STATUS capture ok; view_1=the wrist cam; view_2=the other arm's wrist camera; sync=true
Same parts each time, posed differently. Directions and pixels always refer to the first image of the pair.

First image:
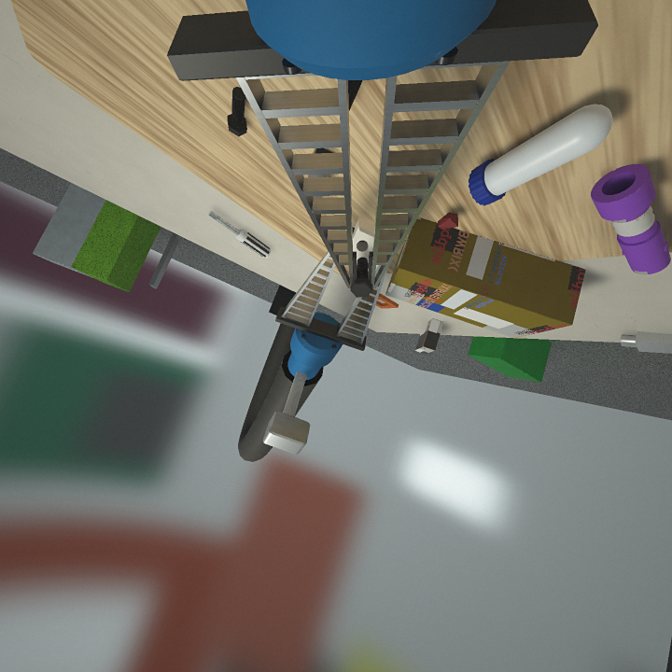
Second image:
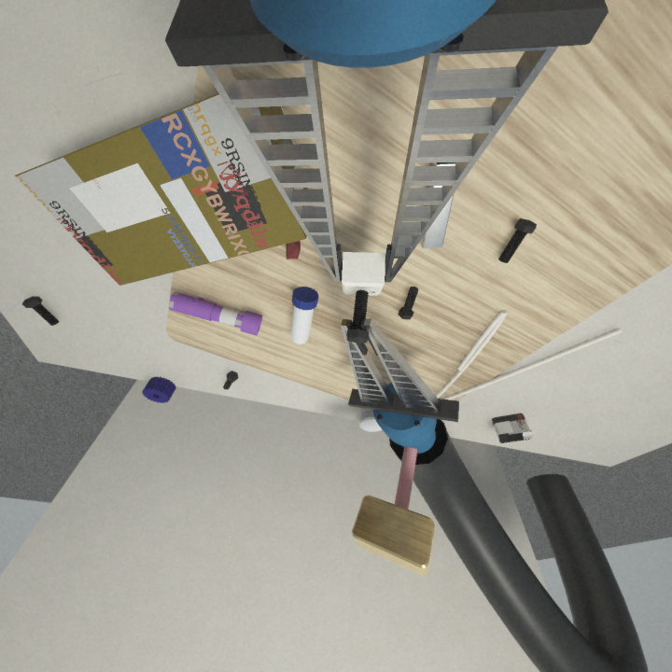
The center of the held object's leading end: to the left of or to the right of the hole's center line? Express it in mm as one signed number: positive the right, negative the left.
0.4

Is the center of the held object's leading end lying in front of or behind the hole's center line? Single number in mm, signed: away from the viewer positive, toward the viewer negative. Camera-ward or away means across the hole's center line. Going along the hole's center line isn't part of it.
10.4
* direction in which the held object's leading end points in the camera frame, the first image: [0.08, -0.78, 0.62]

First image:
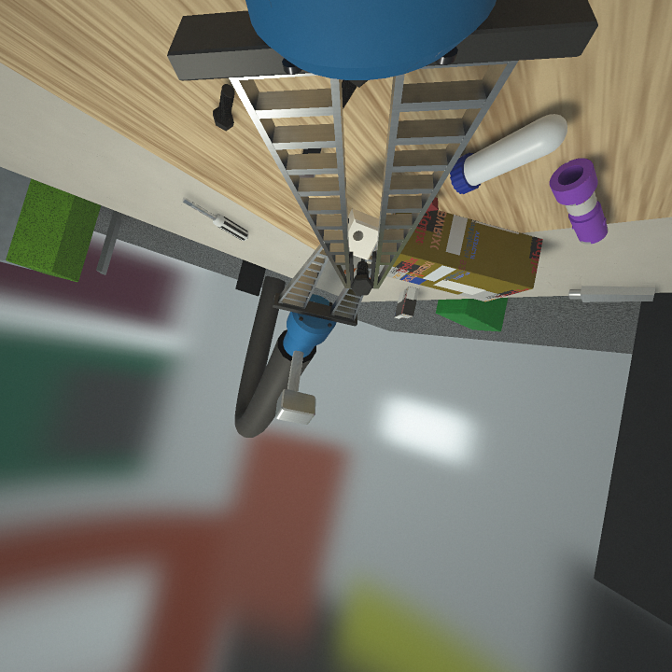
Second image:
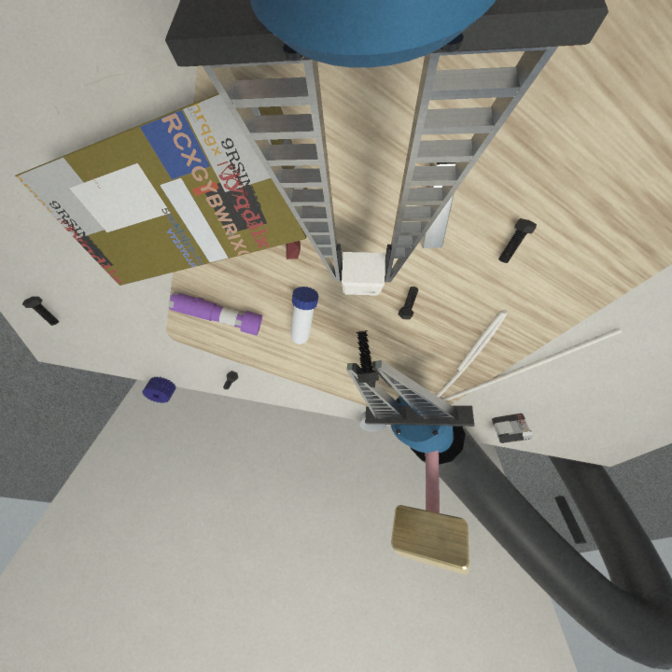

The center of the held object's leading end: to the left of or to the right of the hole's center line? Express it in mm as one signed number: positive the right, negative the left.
-2.0

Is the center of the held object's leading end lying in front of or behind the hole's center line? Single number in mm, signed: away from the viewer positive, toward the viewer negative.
9.0
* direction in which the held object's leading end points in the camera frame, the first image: [0.08, -0.65, 0.76]
